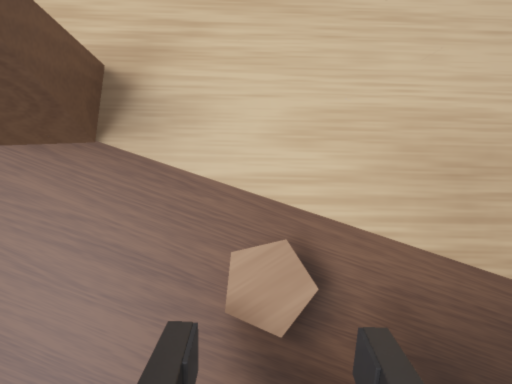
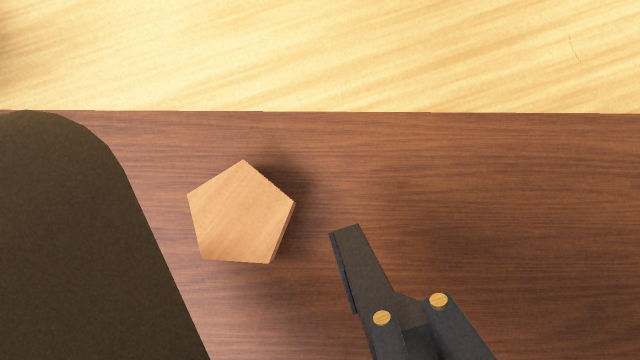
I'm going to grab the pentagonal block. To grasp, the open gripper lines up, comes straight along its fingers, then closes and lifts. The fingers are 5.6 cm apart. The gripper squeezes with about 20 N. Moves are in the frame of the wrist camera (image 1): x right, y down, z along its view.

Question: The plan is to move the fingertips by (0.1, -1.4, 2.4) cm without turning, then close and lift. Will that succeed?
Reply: No.

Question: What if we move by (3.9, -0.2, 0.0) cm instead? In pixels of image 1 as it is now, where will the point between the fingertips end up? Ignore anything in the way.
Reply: (385, 342)

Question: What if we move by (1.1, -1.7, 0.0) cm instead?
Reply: (307, 299)

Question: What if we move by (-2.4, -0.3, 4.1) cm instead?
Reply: (220, 303)

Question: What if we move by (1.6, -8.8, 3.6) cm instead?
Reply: (306, 122)

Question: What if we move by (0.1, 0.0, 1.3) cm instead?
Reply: (278, 332)

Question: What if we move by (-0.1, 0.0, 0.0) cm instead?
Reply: (272, 348)

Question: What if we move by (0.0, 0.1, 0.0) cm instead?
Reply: (276, 350)
